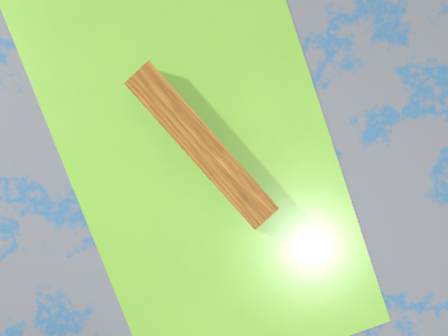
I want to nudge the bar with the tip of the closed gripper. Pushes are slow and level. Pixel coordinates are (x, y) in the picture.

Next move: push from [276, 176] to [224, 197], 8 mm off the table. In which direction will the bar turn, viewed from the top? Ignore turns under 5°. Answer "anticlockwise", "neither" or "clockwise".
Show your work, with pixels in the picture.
In the picture, it goes mostly left.
The center of mass is at [204, 148].
The push's line passes below the center of mass.
Pushing left, below the center of mass, turns it clockwise.
Answer: clockwise
